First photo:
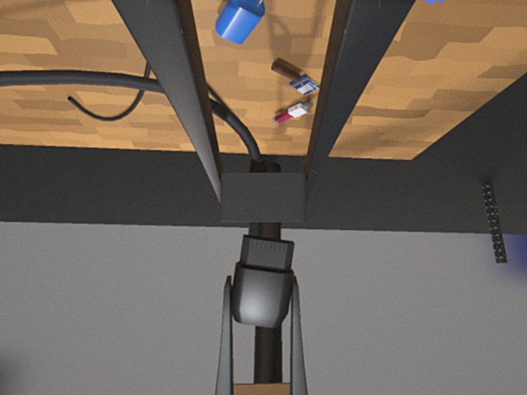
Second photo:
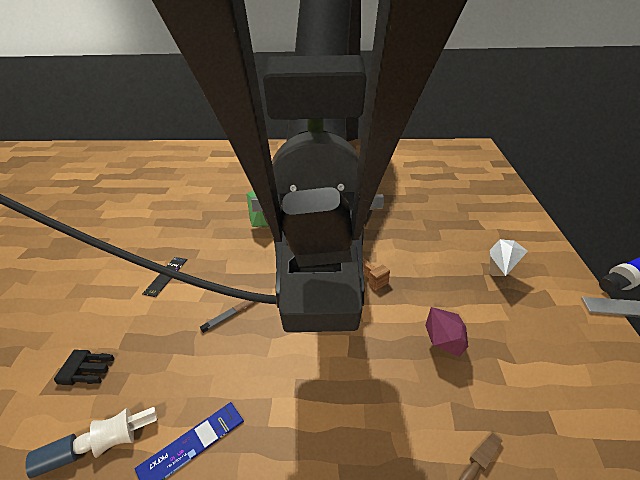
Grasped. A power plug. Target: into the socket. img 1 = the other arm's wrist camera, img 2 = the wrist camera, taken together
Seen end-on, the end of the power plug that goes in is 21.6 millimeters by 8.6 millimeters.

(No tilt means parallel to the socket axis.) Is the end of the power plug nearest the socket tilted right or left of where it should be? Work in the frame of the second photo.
right

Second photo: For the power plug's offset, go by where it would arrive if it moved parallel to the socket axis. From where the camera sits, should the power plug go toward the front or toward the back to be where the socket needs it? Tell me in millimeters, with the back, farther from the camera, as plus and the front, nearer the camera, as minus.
+1.5 mm

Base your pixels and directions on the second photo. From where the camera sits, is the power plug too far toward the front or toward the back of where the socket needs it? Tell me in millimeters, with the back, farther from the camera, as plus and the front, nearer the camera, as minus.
-1.5 mm

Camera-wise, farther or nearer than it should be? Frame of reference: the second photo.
Nearer

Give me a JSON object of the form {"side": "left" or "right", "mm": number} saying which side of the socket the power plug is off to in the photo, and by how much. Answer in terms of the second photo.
{"side": "right", "mm": 4.3}
